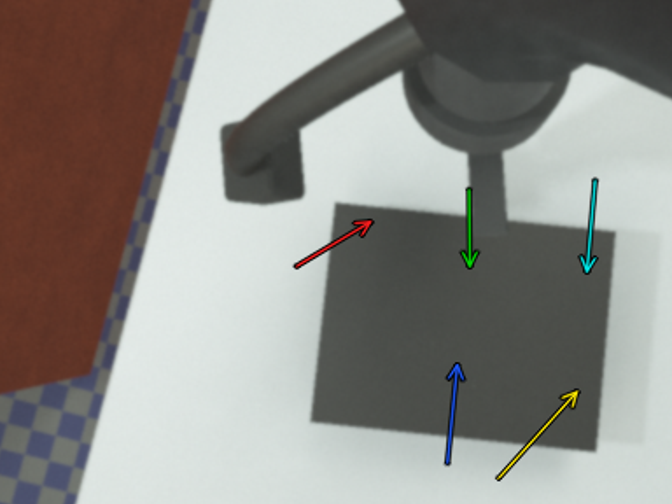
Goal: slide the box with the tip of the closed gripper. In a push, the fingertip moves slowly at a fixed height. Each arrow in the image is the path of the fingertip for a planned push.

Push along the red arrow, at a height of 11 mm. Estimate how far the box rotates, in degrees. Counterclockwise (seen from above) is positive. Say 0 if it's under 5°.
-18

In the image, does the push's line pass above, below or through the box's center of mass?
Above it

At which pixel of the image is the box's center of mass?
(461, 324)

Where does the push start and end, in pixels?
From (296, 266) to (370, 222)
